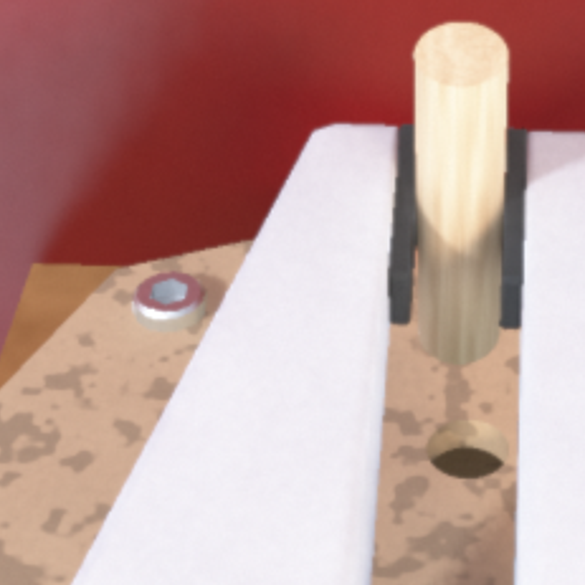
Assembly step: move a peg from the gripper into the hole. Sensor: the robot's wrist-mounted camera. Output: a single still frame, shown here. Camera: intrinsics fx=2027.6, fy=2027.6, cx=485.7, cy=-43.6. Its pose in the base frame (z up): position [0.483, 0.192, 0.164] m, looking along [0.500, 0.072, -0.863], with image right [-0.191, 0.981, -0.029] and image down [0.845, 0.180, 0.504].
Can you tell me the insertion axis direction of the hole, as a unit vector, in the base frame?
[0.98, 0.17, 0.00]
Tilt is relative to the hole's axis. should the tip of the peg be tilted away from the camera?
no
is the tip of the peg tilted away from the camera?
yes
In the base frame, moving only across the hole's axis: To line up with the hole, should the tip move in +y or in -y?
+y
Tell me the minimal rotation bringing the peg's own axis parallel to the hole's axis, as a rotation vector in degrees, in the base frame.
[2, -11, 0]
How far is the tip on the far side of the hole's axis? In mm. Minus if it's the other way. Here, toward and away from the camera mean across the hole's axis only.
-3.7
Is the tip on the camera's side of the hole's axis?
yes
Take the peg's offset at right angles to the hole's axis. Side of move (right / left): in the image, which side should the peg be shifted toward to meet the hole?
Right
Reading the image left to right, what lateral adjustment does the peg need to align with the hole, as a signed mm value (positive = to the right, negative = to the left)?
+0.8 mm
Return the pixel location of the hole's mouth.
[467, 448]
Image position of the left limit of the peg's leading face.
[418, 330]
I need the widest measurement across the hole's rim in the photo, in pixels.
83 px
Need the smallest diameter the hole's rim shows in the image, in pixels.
59 px
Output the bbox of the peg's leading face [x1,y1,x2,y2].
[418, 299, 499, 364]
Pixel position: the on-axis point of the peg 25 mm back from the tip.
[460, 99]
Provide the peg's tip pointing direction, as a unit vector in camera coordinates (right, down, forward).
[-0.01, 0.75, 0.66]
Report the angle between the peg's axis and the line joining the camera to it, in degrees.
38°
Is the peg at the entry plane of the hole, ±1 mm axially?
no
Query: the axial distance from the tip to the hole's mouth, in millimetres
15.7 mm
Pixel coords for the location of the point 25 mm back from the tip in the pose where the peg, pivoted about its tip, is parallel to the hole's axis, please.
[463, 56]
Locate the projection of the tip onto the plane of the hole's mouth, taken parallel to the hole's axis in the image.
[457, 482]
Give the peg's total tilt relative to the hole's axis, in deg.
11°
